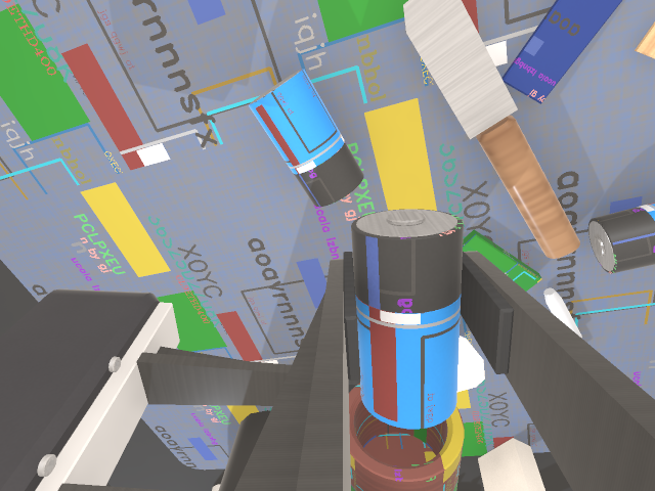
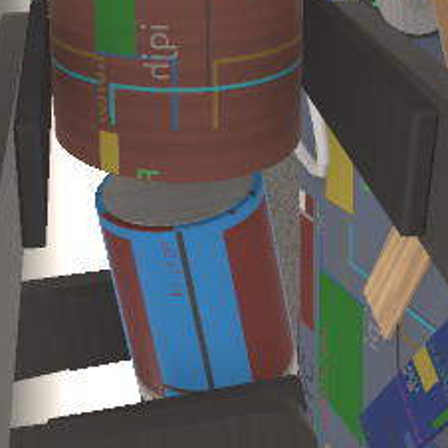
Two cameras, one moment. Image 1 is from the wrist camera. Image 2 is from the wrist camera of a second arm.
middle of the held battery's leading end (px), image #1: (407, 394)
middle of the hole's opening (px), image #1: (399, 418)
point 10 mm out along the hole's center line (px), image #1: (399, 395)
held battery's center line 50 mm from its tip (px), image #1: (405, 221)
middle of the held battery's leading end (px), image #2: (176, 182)
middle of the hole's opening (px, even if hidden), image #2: (174, 128)
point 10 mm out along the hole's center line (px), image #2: (175, 190)
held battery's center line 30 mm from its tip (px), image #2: (211, 351)
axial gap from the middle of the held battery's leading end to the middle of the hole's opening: 9.8 mm
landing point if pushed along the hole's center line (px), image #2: (175, 122)
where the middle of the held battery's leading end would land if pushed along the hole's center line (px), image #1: (407, 417)

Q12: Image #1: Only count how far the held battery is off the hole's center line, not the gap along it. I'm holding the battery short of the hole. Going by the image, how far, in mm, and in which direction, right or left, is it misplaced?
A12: 2.1 mm, right

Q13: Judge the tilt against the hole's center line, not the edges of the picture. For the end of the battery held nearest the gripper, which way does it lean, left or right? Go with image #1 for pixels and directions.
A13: left

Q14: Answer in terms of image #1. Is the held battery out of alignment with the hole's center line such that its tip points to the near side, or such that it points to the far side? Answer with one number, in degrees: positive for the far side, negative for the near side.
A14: -10

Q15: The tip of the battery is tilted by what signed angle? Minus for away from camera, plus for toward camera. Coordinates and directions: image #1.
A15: +10°

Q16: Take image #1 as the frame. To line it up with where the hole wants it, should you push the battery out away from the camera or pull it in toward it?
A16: Pull in
